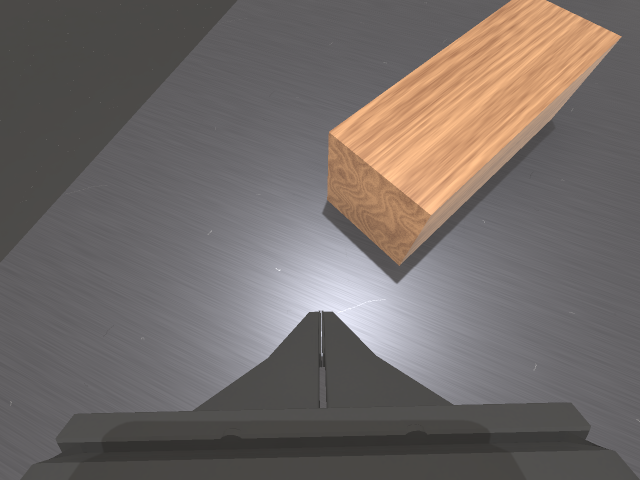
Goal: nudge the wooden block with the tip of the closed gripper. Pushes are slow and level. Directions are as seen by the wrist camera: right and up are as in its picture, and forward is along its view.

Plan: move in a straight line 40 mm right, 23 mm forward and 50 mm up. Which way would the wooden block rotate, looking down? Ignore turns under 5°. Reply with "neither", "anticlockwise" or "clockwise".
neither
